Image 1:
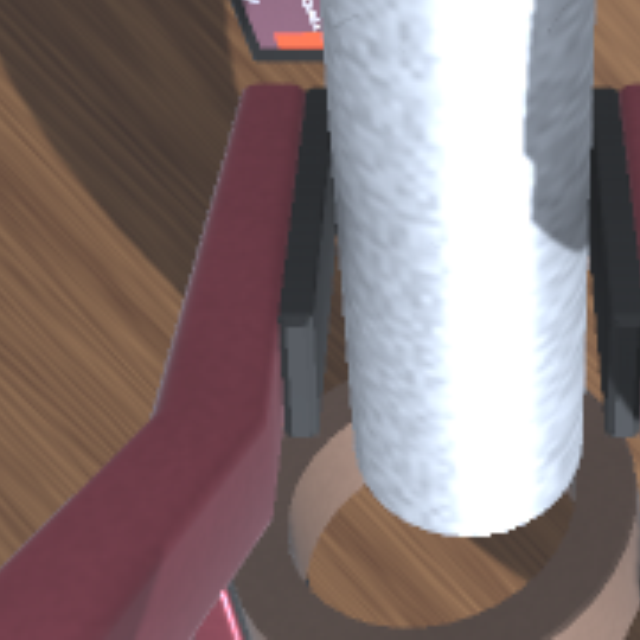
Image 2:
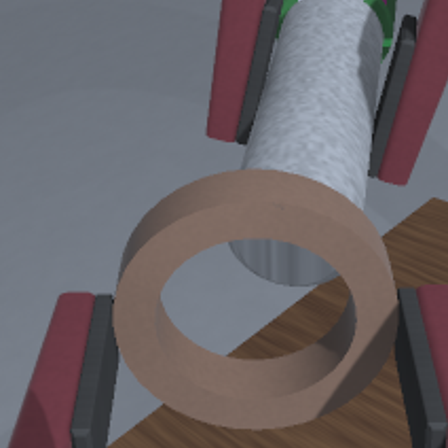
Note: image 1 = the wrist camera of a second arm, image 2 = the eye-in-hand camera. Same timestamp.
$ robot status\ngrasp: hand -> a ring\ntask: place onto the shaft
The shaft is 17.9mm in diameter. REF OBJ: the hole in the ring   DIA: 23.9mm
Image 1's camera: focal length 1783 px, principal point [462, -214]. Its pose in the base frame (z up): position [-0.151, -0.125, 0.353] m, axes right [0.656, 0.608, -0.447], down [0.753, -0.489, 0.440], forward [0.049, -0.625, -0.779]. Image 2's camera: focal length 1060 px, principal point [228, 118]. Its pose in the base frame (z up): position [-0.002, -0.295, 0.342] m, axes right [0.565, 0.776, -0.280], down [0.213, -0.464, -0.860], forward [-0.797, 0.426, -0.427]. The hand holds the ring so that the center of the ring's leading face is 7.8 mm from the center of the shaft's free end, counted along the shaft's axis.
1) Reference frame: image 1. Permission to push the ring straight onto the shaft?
No. Tilt the ring's rear end 9 degrees to the left and 7 degrees away from the viewer, pivoting on its leading end. Shift the ring 3 mm to the right. Then guide it straight on.

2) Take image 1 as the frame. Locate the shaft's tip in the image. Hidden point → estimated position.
[468, 451]

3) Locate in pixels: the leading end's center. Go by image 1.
[430, 500]

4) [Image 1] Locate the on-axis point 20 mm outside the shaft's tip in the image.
[472, 603]

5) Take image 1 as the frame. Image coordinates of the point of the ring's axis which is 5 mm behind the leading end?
[441, 543]

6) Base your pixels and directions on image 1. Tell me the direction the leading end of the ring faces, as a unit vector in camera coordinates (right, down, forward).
[-0.17, -0.89, -0.43]

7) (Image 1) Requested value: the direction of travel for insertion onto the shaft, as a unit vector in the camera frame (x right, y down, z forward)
[-0.02, -0.84, -0.54]

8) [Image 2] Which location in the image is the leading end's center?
[254, 285]

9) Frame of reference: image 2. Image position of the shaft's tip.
[289, 244]

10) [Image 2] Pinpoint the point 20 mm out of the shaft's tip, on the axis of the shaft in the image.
[267, 354]

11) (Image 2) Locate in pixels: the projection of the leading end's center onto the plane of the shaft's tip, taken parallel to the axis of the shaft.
[264, 245]

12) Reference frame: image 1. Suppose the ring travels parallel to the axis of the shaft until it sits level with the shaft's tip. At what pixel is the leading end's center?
[428, 438]
